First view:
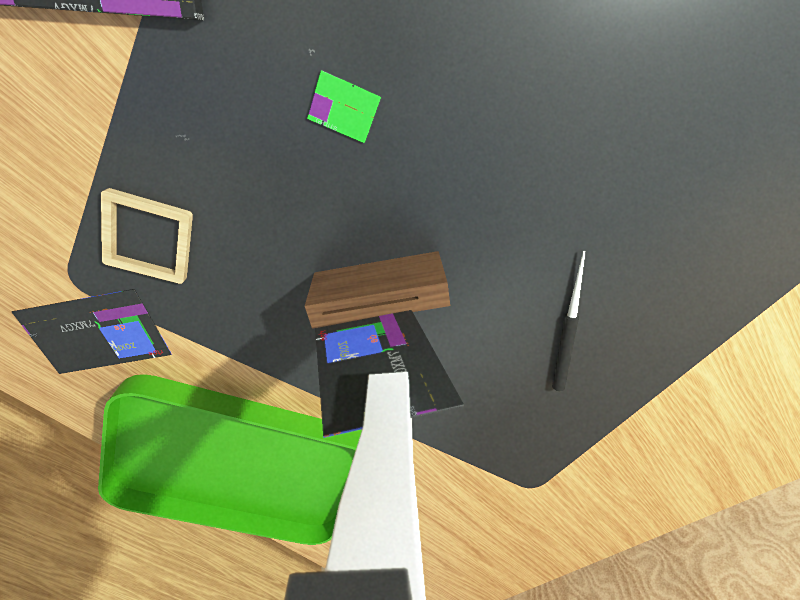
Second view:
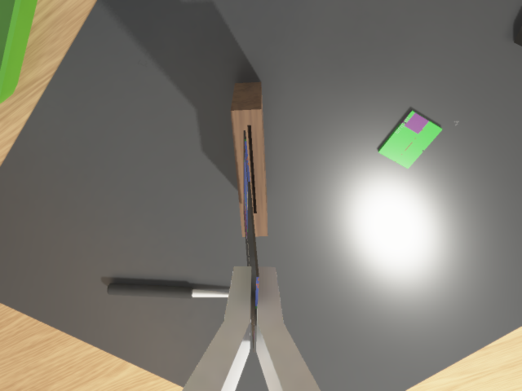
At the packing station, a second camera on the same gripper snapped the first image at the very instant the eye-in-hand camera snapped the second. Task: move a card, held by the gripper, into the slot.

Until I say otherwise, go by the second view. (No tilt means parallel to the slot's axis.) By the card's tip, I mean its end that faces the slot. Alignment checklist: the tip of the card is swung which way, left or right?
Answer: left

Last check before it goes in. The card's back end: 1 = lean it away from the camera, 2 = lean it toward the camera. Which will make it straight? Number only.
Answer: 2

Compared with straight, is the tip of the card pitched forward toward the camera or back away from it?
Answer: The tip is pitched forward toward the camera.

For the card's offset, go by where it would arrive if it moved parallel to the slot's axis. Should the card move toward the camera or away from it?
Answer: away

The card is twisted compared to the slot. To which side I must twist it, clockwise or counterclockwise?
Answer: Counterclockwise

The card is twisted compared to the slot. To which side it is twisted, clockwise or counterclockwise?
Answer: Clockwise

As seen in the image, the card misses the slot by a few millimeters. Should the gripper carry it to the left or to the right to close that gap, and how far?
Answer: To the right, 4 mm
